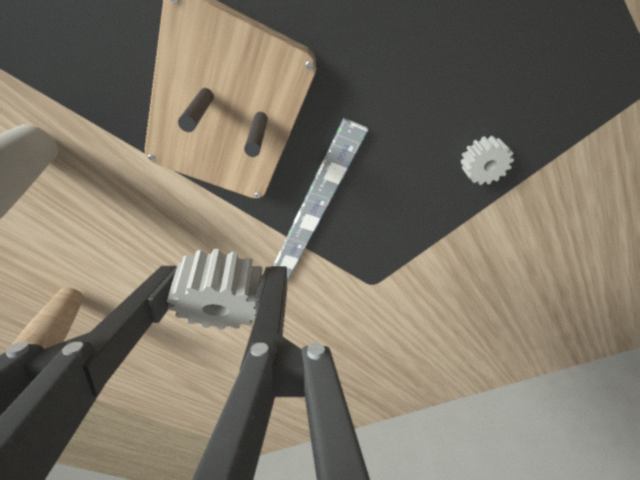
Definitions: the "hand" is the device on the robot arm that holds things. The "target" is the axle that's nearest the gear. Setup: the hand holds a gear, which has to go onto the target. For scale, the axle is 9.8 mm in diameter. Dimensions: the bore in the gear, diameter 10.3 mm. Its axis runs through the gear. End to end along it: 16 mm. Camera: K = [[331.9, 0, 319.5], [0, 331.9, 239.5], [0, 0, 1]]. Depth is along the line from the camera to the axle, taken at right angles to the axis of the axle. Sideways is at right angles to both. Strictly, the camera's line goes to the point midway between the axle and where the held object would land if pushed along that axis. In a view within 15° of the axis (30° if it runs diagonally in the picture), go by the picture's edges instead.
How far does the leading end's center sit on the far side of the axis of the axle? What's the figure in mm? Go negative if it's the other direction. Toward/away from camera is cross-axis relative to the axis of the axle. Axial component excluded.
10.9
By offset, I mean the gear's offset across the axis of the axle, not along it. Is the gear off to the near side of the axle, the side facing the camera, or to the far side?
far
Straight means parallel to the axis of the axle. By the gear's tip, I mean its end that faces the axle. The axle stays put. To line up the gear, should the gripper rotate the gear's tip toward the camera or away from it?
Rotate the tip 9° away from the camera.
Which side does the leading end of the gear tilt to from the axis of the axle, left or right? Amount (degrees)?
left, 3°
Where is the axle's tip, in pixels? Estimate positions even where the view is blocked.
(252, 149)
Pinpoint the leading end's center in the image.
(222, 274)
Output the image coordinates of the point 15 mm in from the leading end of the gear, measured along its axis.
(216, 307)
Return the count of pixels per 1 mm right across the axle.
1.7
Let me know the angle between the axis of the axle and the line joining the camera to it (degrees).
28°
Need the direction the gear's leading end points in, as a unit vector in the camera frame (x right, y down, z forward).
[-0.02, -0.78, 0.63]
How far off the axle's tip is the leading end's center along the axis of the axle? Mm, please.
92.2 mm
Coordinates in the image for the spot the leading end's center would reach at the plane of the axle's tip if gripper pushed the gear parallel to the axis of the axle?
(251, 166)
